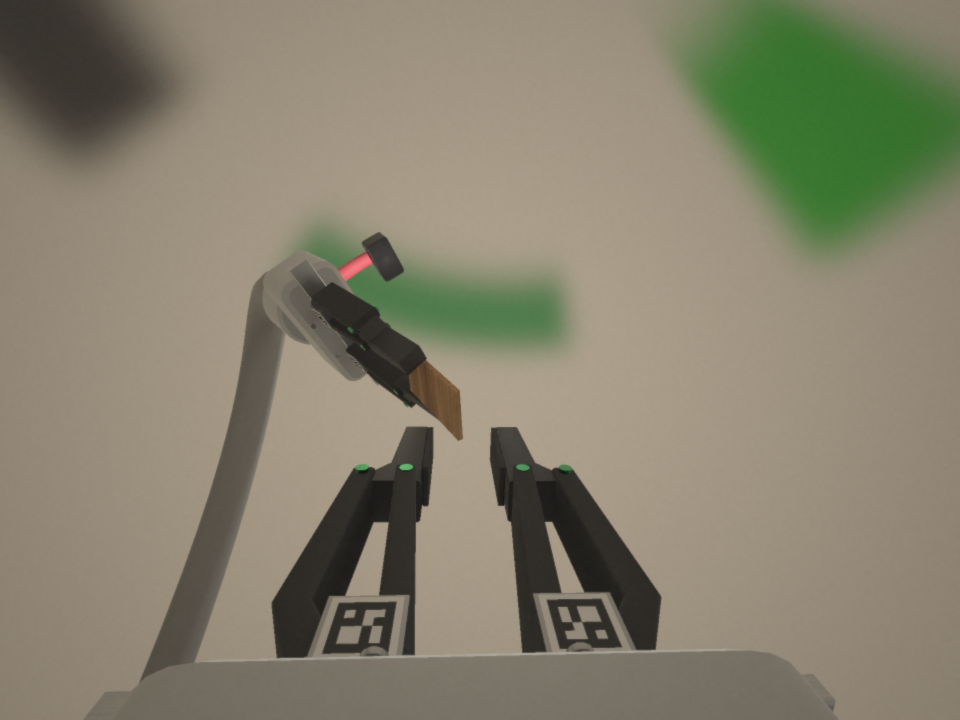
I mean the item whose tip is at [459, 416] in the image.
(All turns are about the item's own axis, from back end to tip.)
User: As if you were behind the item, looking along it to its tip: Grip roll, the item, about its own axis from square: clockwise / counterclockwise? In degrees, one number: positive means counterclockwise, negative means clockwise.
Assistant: 22.4
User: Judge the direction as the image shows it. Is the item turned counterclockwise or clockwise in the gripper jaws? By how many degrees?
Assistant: 22.4° clockwise
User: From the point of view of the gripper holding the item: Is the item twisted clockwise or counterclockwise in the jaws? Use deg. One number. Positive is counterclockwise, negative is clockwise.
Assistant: 22.4
